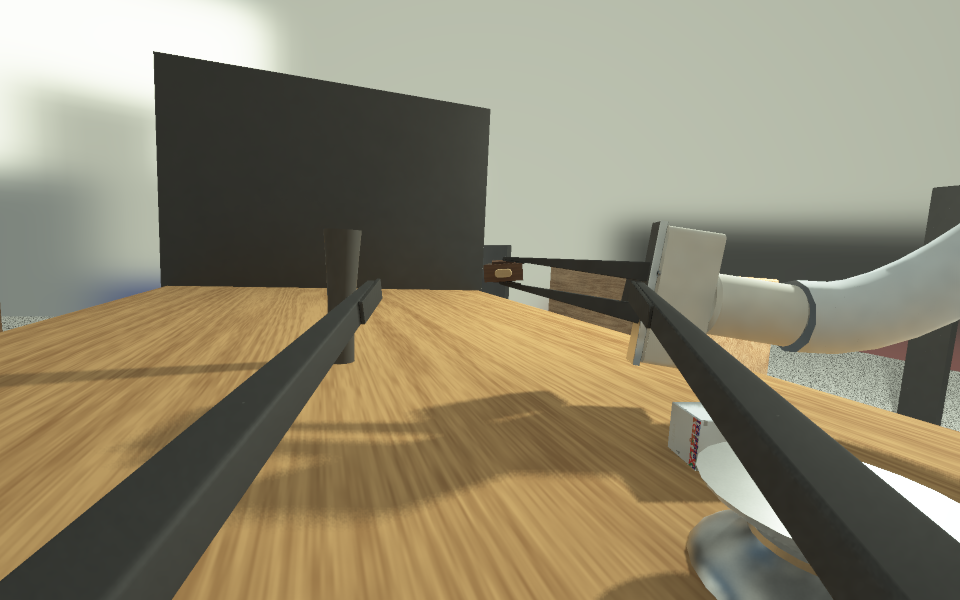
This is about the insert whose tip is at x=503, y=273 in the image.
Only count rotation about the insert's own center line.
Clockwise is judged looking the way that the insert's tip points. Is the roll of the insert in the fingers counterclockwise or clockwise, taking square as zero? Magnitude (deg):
Clockwise, 12 degrees
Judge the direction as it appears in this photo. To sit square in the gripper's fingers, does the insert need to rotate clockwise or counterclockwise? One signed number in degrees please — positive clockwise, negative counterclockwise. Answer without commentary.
12
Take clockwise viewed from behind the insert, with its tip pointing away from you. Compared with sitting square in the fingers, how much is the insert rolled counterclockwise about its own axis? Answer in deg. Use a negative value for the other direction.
-12
